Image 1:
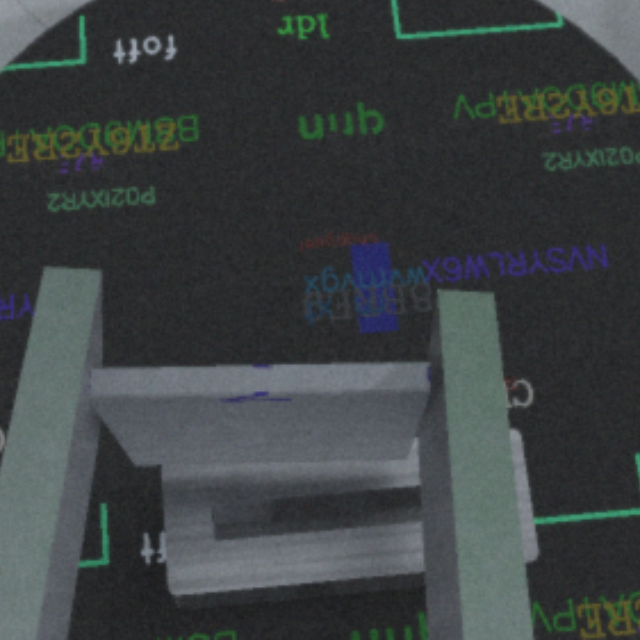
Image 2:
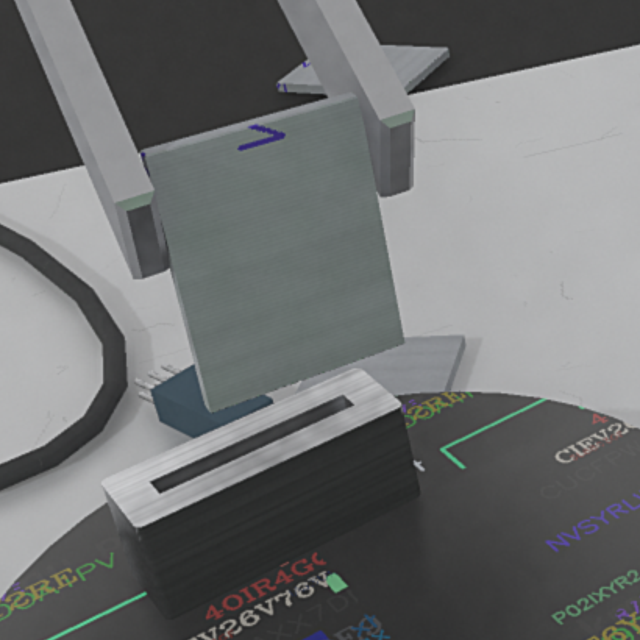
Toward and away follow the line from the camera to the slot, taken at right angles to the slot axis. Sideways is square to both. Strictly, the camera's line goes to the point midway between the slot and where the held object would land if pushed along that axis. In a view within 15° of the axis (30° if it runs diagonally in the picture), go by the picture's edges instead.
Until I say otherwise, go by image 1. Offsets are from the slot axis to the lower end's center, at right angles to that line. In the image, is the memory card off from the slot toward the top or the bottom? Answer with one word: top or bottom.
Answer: top
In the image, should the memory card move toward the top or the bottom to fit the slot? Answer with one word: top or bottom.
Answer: bottom
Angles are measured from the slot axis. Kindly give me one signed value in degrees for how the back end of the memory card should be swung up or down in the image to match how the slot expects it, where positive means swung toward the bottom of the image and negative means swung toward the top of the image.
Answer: -2°
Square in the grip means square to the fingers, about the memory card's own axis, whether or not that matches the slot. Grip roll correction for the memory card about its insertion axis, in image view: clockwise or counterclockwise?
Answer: clockwise
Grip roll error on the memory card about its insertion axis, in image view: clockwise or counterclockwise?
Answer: counterclockwise
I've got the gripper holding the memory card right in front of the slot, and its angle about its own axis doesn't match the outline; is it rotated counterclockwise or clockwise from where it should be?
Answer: It's rotated 4° clockwise from where it should be.
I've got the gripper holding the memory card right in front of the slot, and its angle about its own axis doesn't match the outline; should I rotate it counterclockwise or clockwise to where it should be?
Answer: Rotate it 4° counterclockwise.
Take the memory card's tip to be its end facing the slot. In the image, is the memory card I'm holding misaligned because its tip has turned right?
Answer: Yes
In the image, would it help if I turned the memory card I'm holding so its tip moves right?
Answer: No
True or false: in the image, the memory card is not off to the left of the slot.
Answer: False
